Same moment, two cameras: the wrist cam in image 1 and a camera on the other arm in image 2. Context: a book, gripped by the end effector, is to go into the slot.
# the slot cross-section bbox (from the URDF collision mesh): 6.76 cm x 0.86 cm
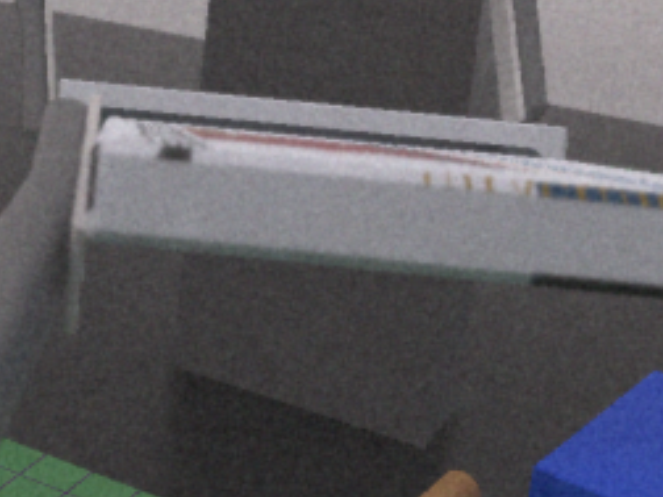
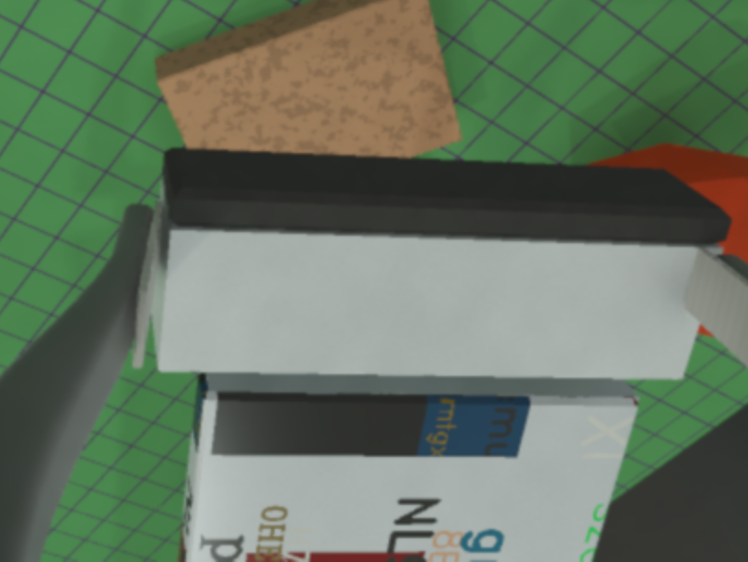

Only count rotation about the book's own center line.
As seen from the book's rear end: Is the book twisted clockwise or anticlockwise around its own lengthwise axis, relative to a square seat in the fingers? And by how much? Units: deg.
0.0°
